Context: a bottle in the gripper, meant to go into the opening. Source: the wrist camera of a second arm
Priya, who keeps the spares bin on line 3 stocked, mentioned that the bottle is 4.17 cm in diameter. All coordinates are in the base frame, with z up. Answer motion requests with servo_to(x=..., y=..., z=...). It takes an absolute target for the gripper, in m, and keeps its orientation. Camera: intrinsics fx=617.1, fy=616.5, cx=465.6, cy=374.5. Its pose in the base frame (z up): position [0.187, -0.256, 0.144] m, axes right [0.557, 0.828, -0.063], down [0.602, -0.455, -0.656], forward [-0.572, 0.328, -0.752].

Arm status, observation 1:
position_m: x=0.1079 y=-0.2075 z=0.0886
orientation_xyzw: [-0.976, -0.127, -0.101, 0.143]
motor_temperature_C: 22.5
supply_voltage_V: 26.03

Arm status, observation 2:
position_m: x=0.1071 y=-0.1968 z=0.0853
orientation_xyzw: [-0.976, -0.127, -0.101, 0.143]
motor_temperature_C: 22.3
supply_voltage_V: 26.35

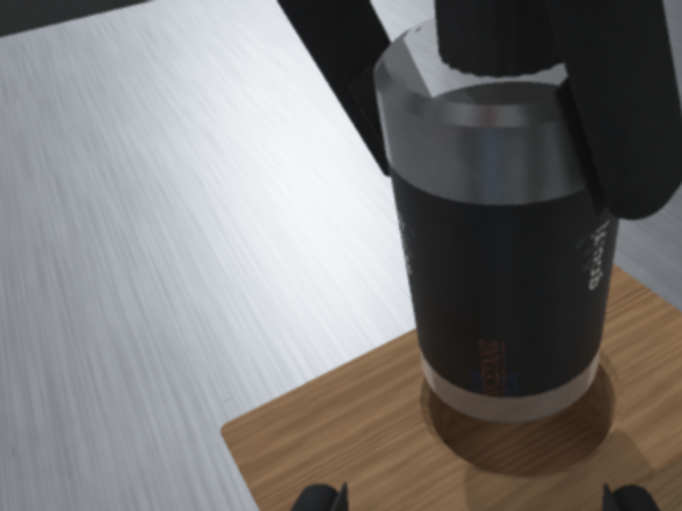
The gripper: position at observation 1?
x=0.1079 y=-0.2075 z=0.0886
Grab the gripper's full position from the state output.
x=0.1071 y=-0.1968 z=0.0853
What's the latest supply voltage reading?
26.35 V
